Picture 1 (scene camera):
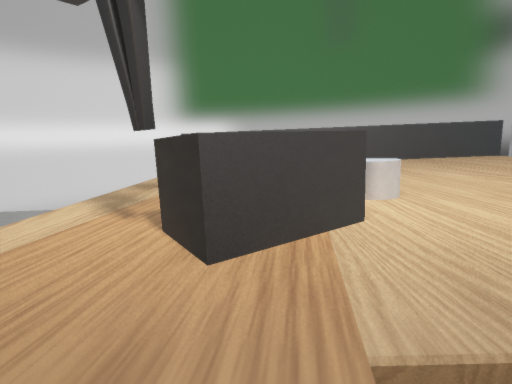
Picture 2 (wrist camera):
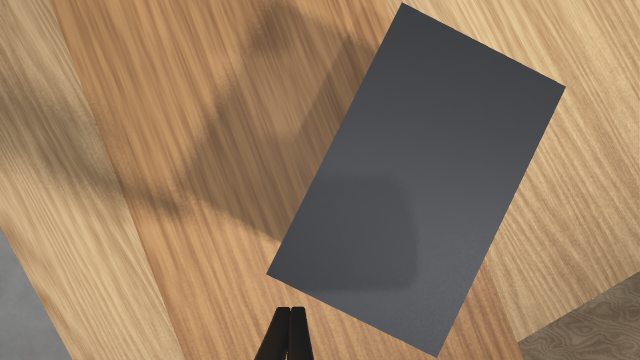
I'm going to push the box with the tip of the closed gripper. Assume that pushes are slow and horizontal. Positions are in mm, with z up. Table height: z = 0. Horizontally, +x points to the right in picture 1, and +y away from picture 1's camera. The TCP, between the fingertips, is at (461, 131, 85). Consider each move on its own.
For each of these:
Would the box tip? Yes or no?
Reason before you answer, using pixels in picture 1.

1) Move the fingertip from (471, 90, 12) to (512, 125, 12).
Center of mass: (262, 181)
Path: (146, 241) to (217, 223)
The push is 12 mm up, and the edge of the base is 77 mm past the center of mass.
Tipping takes table friction over about 6.4, and most tables have less.
Answer: No

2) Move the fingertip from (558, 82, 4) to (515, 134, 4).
Center of mass: (262, 181)
Path: (283, 252) to (222, 230)
The push is 4 mm up, and the edge of the base is 55 mm past the center of mass.
Tipping takes table friction over about 13.8, and most tables have less.
Answer: No

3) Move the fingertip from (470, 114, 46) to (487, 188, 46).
Center of mass: (262, 181)
Path: (153, 184) to (198, 173)
The push is 46 mm up, and the edge of the base is 89 mm past the center of mass.
Tipping takes table friction over about 1.9, and most tables have less.
Answer: No
